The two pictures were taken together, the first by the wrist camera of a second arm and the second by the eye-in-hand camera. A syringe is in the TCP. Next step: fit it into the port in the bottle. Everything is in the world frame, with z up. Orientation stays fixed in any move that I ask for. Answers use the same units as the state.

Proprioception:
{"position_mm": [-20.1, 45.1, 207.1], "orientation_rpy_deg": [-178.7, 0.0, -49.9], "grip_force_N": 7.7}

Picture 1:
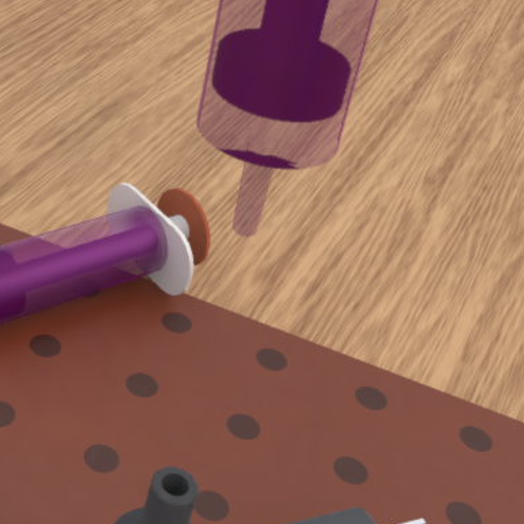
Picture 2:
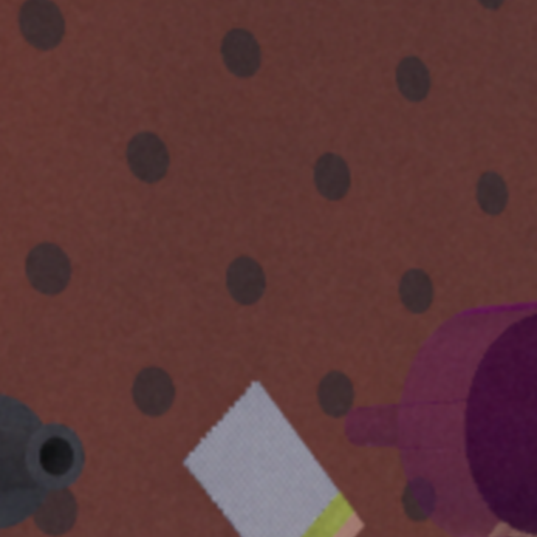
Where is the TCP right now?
[-20.1, 45.1, 207.1]

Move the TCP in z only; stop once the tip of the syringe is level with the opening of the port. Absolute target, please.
[-20.1, 45.1, 138.2]
